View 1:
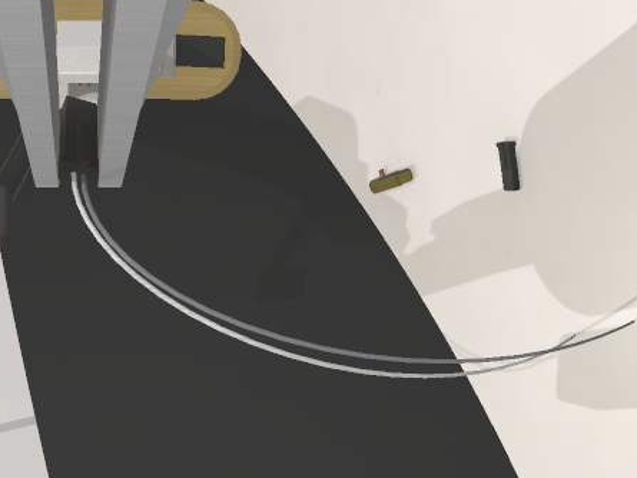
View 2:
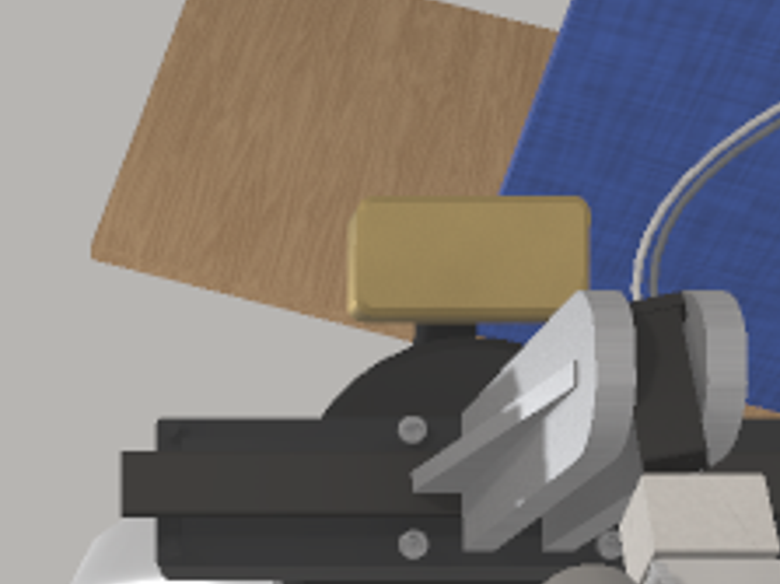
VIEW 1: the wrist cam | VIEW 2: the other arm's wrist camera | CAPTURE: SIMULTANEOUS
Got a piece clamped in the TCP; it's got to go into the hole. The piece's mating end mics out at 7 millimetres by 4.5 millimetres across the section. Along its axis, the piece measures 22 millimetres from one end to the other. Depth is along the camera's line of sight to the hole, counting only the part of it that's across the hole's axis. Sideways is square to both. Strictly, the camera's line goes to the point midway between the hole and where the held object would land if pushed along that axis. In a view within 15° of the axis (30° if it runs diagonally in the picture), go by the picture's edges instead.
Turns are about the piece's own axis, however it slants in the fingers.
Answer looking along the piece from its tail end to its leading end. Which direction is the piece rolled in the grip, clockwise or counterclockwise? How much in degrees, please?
clockwise, 19°

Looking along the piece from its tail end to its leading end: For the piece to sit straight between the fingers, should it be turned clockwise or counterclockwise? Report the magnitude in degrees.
counterclockwise, 19°

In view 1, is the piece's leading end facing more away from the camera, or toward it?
away

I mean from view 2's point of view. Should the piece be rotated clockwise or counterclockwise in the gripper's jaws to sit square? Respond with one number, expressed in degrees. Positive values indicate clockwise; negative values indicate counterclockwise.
19
